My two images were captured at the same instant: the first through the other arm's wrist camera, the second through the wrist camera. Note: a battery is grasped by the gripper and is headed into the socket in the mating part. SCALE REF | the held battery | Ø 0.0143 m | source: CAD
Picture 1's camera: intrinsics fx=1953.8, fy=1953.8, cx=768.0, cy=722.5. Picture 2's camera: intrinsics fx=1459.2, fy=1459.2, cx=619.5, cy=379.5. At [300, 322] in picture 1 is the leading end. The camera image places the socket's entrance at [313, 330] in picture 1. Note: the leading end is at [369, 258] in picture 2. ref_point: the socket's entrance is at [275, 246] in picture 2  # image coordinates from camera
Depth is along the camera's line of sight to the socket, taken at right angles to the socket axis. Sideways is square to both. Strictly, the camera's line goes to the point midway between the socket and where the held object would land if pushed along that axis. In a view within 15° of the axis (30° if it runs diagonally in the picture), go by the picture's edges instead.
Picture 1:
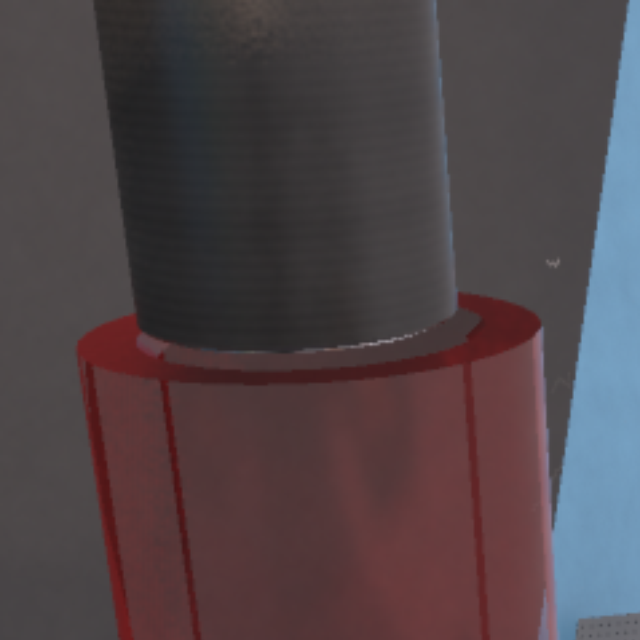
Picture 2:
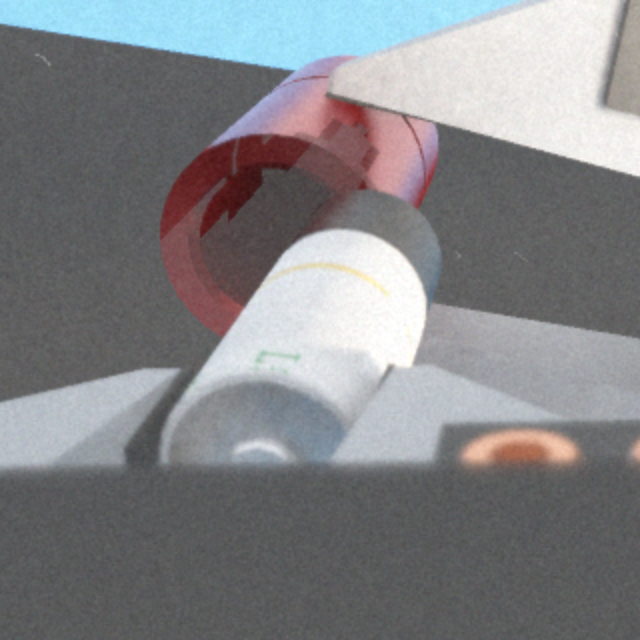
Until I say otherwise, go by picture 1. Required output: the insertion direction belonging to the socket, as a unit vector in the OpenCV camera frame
[0.01, 0.92, 0.40]
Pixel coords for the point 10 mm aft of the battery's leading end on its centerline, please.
[277, 94]
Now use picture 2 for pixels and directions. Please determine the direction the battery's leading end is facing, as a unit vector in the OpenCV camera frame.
[-0.02, -0.36, 0.93]
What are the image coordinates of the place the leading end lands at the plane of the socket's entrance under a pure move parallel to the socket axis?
[373, 251]
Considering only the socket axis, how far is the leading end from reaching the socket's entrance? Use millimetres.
2.5 mm
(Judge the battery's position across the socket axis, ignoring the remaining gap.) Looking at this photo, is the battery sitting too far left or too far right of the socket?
It's sitting too far right.
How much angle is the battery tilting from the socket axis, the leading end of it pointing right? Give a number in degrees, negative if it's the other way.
0.0
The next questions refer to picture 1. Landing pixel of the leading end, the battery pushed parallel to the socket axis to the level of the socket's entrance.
[305, 375]
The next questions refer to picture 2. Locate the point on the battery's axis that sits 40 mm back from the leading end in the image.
[292, 413]
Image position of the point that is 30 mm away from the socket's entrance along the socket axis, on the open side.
[200, 349]
